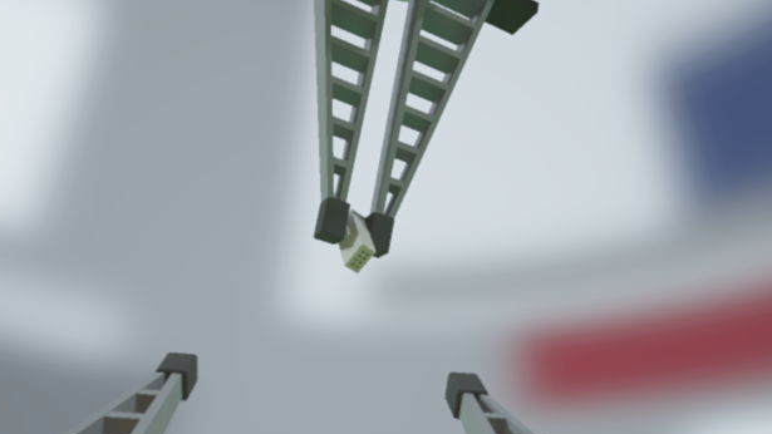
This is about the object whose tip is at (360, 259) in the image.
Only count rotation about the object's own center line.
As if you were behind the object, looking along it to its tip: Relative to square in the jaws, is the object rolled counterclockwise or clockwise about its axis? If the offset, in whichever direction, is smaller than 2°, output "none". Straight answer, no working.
Counterclockwise
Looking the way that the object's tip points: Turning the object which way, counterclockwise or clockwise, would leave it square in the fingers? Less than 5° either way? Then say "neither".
Clockwise
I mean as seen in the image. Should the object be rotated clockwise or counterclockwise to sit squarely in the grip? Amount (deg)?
Counterclockwise, 15°
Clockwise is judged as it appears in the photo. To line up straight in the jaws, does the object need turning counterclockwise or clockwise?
Counterclockwise
